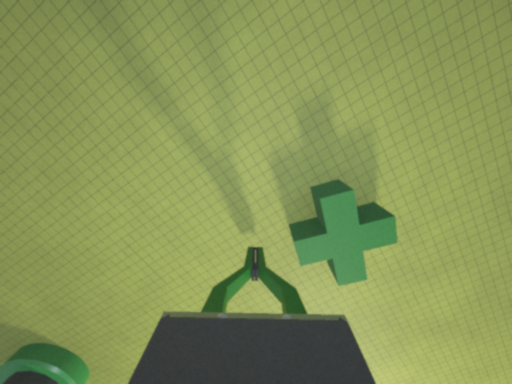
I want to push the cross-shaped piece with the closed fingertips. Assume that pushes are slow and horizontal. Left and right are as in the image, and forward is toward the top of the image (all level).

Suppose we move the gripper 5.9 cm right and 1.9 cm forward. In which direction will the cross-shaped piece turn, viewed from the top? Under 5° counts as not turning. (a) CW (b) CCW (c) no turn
c
